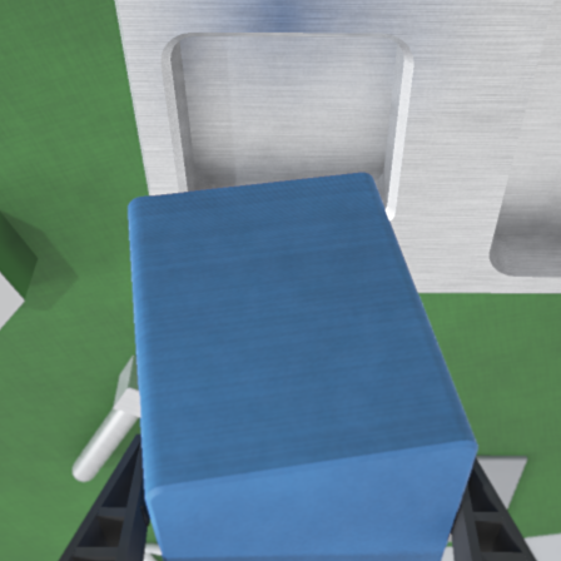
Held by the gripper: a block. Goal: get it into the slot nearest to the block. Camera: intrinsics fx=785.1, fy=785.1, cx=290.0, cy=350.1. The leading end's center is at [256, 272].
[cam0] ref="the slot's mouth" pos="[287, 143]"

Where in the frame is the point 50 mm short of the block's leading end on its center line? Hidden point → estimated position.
[299, 475]
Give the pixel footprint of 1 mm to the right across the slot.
4.0
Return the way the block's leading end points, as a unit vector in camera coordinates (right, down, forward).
[-0.17, -0.75, 0.64]
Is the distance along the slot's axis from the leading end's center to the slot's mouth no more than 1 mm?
no
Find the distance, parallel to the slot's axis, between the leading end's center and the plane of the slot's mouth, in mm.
45.8 mm
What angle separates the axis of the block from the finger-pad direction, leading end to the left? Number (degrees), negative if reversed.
11
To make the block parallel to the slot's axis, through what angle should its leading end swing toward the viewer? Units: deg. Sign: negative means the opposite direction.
1
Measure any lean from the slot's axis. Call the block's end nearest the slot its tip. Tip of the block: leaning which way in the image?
Left
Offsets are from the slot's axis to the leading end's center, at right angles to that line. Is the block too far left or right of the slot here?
left
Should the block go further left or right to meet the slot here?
right
